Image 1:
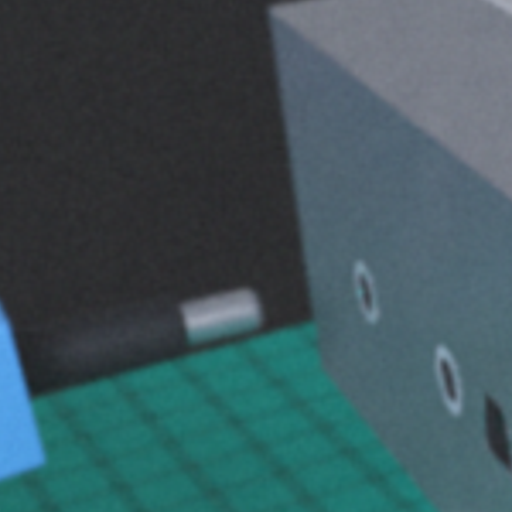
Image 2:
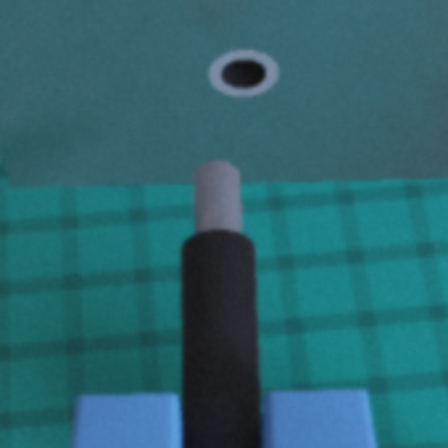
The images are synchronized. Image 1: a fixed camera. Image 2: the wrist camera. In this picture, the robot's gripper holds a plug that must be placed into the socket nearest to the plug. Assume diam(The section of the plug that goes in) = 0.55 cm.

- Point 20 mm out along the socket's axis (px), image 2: (248,208)
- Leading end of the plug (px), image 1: (256,307)
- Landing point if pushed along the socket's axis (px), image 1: (358,283)
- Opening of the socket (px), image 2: (243,73)
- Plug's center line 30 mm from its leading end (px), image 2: (221,401)

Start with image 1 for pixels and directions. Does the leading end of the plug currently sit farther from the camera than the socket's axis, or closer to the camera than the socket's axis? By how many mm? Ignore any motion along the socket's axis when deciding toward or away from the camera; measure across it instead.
Farther, 3.4 mm

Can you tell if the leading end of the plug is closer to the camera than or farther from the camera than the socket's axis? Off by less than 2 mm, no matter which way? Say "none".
Farther
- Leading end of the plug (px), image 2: (216,169)
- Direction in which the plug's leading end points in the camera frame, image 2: [-0.02, -0.90, 0.44]
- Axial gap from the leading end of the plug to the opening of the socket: 14.4 mm
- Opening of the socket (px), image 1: (366,292)
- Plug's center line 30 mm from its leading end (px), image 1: (35,360)
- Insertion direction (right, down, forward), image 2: [-0.02, -0.90, 0.44]
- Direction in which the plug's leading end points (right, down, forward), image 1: [0.92, -0.20, 0.34]
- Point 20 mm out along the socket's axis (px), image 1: (223,326)
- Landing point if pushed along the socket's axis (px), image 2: (214,74)
